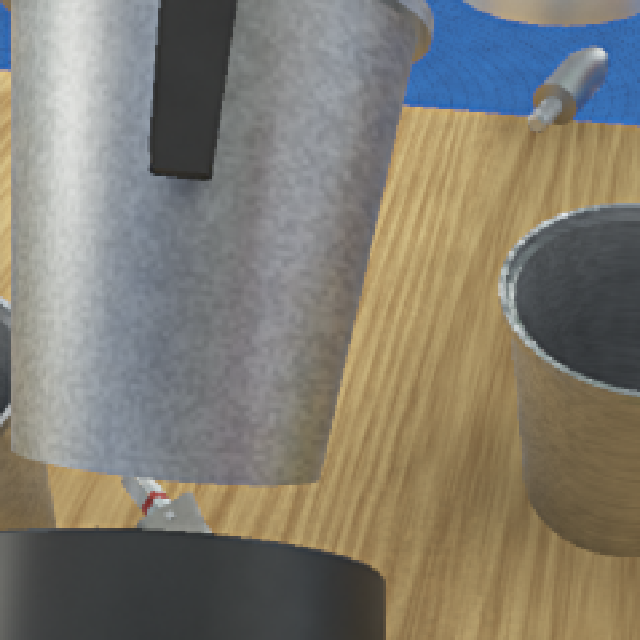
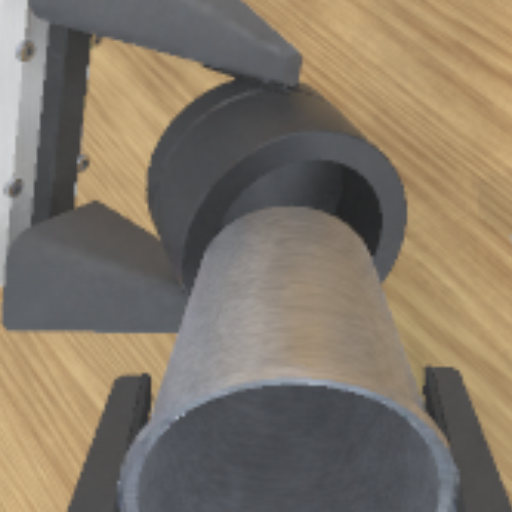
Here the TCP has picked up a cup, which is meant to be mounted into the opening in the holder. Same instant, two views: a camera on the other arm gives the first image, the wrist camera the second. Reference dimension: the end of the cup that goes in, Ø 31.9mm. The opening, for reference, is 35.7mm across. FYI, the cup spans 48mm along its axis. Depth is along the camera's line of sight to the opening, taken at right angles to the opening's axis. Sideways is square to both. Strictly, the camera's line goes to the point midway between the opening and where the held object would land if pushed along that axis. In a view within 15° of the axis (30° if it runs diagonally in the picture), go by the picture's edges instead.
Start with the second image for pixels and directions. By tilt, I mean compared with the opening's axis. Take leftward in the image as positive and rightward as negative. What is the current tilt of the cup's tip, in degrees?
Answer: -19°
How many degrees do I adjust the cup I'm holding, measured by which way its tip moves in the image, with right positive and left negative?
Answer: -19°
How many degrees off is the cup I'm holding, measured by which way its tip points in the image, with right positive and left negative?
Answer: 19°
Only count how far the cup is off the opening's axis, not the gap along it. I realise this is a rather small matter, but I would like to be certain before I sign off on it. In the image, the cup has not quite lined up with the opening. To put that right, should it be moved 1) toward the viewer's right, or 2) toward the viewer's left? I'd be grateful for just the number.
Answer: 1
